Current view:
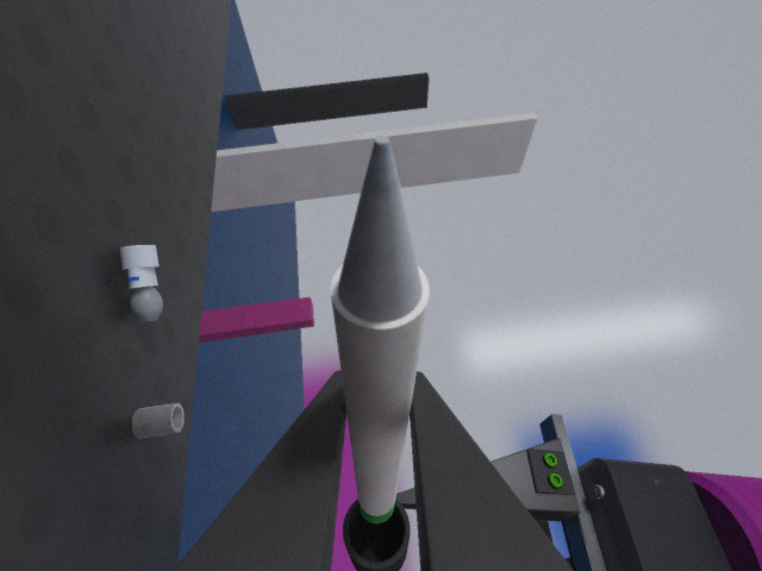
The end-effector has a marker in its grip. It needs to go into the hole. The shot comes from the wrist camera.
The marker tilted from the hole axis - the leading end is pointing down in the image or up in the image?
up
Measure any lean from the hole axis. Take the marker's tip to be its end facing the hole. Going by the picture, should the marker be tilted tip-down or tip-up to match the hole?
tip-down
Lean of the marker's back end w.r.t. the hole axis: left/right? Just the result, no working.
right
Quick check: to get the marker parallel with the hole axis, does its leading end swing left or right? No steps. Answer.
right
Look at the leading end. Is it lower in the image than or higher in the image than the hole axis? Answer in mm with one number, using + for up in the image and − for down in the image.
7
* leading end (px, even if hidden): x=376, y=504
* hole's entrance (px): x=376, y=528
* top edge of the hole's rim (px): x=376, y=498
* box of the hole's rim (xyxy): [348, 498, 404, 561]
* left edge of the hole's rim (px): x=348, y=528
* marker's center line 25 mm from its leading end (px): x=377, y=485
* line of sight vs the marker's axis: 11.4°
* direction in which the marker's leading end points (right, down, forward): [-0.01, 0.63, 0.78]
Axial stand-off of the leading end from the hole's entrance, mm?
Hard to tell from nearly end-on: roughly 0 to 14 mm. A look from the side would settle it.
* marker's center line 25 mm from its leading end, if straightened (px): x=374, y=481
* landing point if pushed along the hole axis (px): x=376, y=504
